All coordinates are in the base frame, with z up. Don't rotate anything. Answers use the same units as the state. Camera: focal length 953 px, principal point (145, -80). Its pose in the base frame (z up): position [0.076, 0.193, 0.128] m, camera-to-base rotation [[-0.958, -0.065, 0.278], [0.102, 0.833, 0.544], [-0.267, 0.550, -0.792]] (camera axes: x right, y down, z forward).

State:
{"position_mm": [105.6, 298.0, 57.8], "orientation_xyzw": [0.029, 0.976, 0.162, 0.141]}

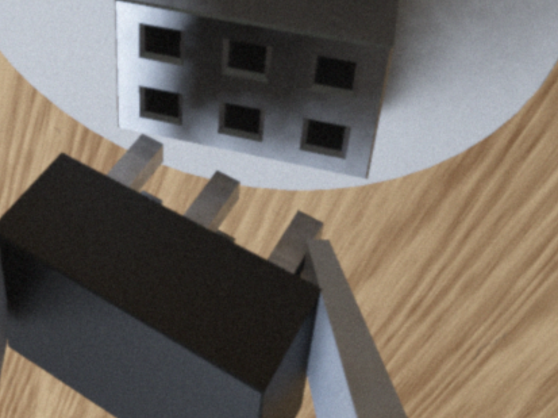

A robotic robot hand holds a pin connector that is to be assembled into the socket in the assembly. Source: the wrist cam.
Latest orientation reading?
[0.029, 0.976, 0.162, 0.141]
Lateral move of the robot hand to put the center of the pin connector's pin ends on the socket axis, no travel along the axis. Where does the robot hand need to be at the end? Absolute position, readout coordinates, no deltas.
[104.7, 285.9, 57.8]
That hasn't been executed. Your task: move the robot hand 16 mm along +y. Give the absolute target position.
[105.6, 314.0, 57.8]
